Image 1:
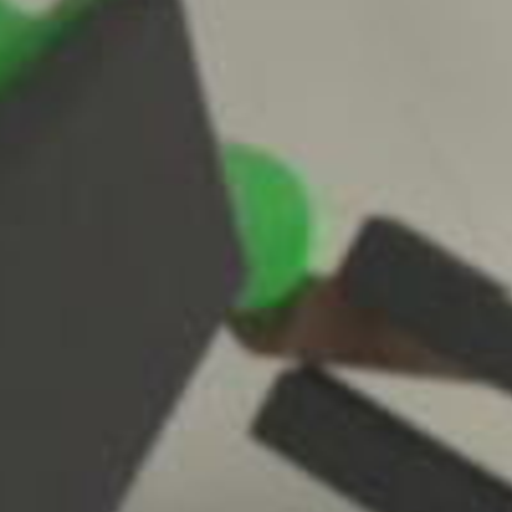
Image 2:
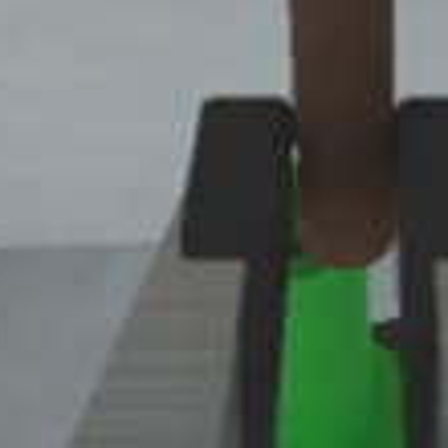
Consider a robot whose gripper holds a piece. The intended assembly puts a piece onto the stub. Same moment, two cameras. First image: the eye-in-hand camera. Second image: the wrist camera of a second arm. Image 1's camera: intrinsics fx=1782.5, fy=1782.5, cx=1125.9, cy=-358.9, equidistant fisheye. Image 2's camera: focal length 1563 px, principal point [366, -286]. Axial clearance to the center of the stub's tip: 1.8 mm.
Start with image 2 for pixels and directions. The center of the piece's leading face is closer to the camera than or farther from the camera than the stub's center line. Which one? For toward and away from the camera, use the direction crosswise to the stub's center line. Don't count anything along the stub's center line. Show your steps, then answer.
Image 2: leading end at [290, 217], stub at [347, 238]
Image 1: leading end at [243, 228], stub at [261, 307]
Let g be the gap along the axis, d the offset away from image 2's camera, and s the offset to the right in image 2
s ≈ -4.8 mm
In image 2 it looks -1.8 mm out along the axis: 0.68 g - 0.73 d - 0.02 s = -1.8
In image 1 it looks 2.4 mm out along the axis: 0.47 g + 0.79 d + 0.39 s = 2.4
Solving: g = 1.8 mm, d = 4.3 mm
Answer: Farther
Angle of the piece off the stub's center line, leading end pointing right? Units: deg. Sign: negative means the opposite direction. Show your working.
Leading end at [290, 217]
30 mm back along its center line: [303, 439]
If it were straight, that would be at [301, 443]
The difference has a component of 2.5 px right
At about 10.44 px/mm, that's 2.5 / 10.44 = 0.2 mm
Its rear end leans asin(0.2 / 30) = 0° that way
Answer: 0
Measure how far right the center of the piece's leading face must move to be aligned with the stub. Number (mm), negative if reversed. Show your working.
Leading end at [290, 217], stub at [347, 238]
Gap along the axis ≈ 1.8 mm
Pushed straight on, it lands at [289, 202]
Its miss has a component of 56.5 px left
Scale that way ≈ 11.79 px/mm
Offset = 56.5 / 11.79 = 4.8 mm
Answer: 4.8
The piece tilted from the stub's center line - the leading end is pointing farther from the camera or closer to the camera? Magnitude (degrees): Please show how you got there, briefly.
Leading end at [290, 217]
30 mm back along its center line: [303, 439]
If it were straight, that would be at [301, 443]
The difference has a component of 3.5 px farther from the camera
At about 9.25 px/mm, that's 3.5 / 9.25 = 0.4 mm
Its rear end leans asin(0.4 / 30) = 1° that way, so its leading end points closer to the camera
Answer: 1° closer
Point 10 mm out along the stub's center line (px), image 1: [202, 295]
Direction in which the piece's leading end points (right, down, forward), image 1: [0.03, 0.42, 0.91]
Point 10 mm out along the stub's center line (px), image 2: [349, 320]
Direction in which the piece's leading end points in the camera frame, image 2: [-0.02, -0.87, -0.49]
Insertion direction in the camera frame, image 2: [-0.01, -0.88, -0.48]
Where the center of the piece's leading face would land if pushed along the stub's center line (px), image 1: [254, 231]
